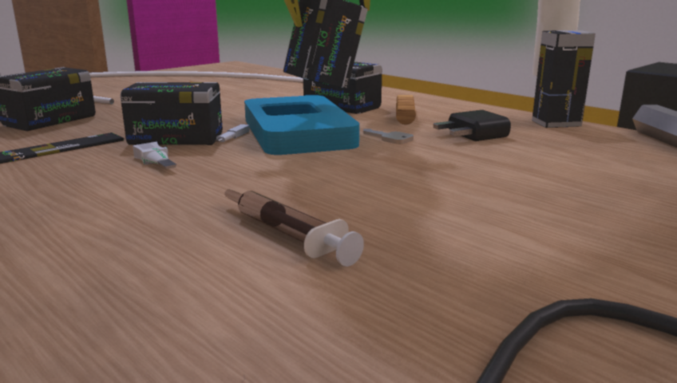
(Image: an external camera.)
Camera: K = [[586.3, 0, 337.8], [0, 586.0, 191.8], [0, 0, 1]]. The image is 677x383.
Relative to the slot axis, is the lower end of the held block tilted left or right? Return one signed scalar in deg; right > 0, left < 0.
-15
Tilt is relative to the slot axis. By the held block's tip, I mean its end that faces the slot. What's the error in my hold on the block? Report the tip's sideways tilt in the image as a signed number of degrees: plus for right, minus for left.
-15°
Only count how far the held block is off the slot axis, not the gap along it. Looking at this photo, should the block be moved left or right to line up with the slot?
It should be moved left.
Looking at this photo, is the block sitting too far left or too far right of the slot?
It's sitting too far right.
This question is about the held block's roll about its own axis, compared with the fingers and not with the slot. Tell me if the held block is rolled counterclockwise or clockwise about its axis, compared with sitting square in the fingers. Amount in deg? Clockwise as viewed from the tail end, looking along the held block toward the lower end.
Counterclockwise, 22°
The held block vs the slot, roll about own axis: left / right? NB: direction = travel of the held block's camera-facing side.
Right
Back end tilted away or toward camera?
away
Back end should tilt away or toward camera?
toward
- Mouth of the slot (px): (290, 108)
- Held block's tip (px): (315, 80)
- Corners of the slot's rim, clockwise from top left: (260, 104), (309, 101), (321, 112), (268, 115)
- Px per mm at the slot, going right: 1.2
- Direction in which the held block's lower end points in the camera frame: [-0.25, 0.95, 0.21]
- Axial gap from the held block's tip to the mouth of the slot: 22.6 mm
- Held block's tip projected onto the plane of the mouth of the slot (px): (315, 108)
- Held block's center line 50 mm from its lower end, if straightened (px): (314, 15)
